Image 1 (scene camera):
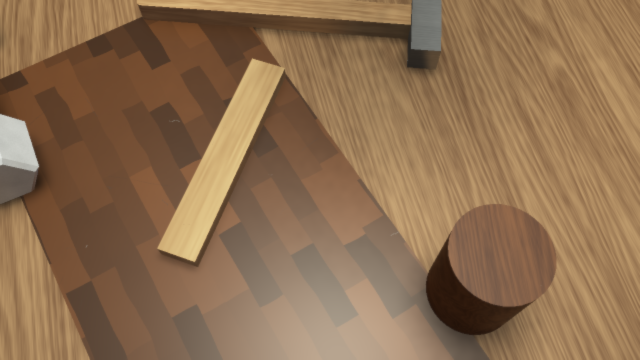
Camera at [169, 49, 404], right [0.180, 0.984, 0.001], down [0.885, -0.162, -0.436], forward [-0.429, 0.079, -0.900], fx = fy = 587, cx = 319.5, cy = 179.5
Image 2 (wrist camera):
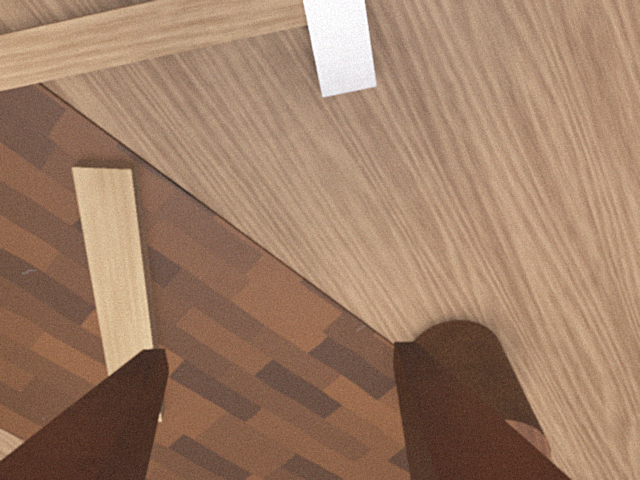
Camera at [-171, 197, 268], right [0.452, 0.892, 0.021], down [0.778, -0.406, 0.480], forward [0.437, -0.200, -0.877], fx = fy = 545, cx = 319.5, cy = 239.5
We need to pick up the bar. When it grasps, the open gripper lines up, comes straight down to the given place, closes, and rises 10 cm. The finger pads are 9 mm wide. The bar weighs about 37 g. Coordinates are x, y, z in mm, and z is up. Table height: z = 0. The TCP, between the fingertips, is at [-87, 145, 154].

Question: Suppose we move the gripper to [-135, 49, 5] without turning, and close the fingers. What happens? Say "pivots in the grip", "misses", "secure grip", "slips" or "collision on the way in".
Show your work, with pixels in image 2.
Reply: Open fingertips: [19, 166] and [140, 163]
Their height above the table: 5 mm
Way in: clear.
The fingers overlap it by 7 mm from their tips.
Width at the pads: 29 mm
Once gripped, the pads press on it head-on.
Weight: about 37 g
Center of mass: [125, 305], 86 mm horizontally from the middle of where it's gripped
The pads can hold that.
Answer: secure grip
